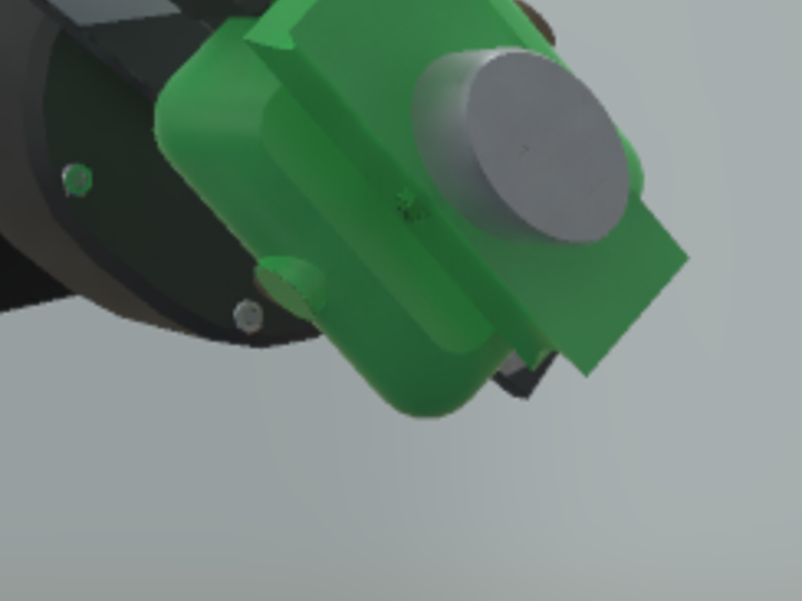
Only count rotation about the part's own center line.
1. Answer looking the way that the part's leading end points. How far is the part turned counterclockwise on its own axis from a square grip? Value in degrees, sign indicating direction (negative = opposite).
10
